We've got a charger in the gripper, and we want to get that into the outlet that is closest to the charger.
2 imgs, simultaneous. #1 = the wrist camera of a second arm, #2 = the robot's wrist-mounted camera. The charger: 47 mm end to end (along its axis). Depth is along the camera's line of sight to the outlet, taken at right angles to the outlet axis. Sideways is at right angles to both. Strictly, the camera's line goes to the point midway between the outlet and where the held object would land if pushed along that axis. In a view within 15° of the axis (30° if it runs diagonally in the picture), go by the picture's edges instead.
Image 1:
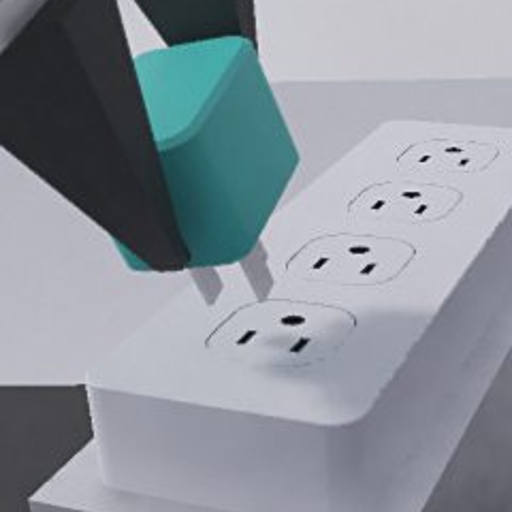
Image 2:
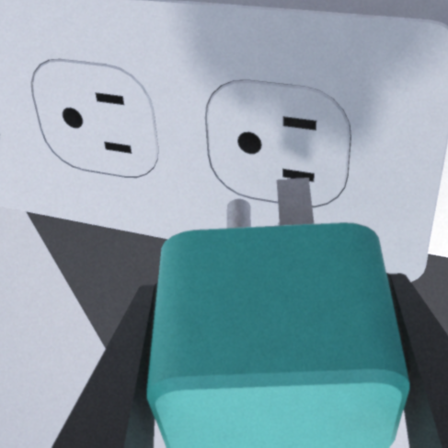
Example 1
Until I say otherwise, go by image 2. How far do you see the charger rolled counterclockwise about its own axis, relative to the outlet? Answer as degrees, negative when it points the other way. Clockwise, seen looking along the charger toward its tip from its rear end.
0

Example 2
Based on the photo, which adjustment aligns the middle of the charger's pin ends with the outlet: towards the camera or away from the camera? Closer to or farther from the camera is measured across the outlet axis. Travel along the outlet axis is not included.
towards

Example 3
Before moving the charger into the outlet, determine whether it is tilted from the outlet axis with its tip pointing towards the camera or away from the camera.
towards

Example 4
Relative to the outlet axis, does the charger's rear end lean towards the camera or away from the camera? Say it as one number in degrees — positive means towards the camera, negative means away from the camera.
-3

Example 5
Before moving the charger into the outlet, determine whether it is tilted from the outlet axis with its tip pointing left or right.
left

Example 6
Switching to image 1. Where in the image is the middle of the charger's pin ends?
(250, 279)

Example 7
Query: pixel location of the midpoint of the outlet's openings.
(282, 331)

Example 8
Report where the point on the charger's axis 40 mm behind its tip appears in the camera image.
(170, 122)

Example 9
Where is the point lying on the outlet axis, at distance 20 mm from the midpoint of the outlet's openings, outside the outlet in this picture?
(277, 246)

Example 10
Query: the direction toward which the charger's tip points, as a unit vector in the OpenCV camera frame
[0.32, 0.68, 0.66]

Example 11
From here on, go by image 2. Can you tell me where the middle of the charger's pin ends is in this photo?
(267, 203)

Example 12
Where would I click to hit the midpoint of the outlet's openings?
(275, 146)

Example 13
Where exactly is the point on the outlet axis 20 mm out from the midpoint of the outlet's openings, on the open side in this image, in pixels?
(246, 198)

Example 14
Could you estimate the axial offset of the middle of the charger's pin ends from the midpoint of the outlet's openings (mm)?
12.5 mm

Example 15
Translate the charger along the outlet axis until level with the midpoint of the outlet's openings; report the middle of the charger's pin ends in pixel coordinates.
(284, 171)

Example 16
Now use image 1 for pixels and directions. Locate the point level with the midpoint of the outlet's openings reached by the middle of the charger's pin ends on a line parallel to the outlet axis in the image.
(254, 331)
